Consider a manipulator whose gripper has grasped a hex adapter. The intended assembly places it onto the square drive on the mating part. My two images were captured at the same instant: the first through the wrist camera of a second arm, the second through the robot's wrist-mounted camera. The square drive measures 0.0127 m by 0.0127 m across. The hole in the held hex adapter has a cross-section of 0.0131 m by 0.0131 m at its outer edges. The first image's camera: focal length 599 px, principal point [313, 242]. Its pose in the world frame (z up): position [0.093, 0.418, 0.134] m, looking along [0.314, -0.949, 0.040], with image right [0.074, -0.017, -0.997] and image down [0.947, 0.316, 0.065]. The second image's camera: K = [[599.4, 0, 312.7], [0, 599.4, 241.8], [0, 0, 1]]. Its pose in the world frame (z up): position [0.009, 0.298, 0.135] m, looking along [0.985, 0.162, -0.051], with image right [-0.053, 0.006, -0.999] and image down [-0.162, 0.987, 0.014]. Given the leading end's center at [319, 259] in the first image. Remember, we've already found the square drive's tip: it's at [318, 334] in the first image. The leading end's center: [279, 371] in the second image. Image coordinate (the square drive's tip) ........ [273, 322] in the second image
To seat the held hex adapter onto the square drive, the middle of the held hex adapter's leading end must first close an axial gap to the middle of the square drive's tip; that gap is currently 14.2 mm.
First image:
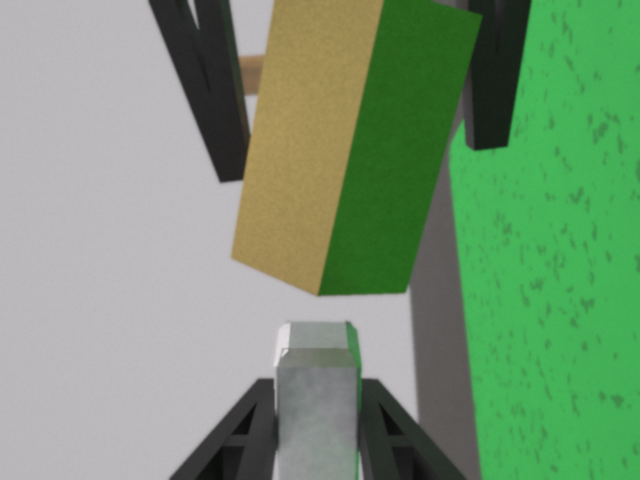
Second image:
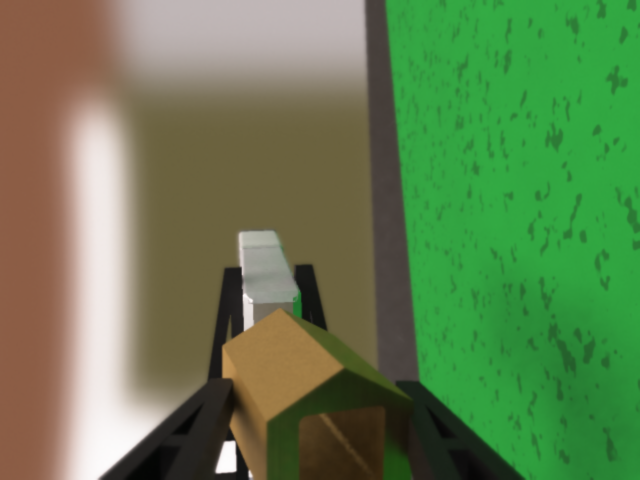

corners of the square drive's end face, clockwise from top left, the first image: [285, 319], [350, 319], [354, 351], [281, 351]
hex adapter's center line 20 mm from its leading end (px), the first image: [351, 112]
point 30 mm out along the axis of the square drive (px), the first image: [318, 136]
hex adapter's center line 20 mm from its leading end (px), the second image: [312, 414]
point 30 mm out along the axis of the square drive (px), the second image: [284, 374]
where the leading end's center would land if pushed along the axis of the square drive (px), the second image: [275, 347]
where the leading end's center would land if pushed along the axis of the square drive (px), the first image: [319, 352]
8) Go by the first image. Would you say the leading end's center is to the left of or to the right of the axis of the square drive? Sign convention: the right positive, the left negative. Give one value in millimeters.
0
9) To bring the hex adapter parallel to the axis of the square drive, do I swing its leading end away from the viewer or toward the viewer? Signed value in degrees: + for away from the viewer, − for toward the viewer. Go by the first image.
0
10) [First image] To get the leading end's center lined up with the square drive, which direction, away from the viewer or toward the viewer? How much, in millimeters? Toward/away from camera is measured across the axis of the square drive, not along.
6 mm away
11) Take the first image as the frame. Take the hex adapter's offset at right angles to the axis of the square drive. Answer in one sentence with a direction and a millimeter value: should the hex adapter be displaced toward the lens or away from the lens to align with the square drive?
It should be displaced 6 mm away from the lens.
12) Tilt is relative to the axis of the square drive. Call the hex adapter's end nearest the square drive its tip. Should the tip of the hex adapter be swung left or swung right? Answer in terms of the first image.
It should be swung right.
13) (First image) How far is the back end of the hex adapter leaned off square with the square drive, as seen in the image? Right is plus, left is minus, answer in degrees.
12°
